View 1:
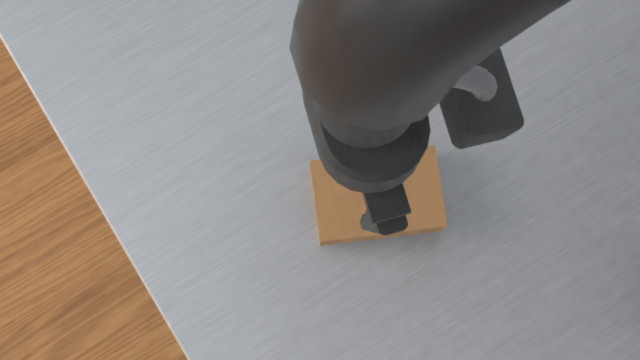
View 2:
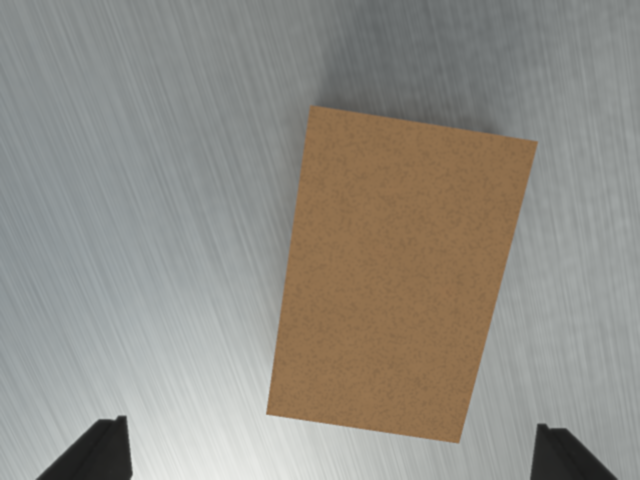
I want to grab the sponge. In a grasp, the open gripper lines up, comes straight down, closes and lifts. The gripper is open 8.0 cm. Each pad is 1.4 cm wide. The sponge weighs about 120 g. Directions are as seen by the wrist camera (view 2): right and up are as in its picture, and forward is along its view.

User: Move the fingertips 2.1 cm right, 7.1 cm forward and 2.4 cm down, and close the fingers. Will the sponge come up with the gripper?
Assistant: No.
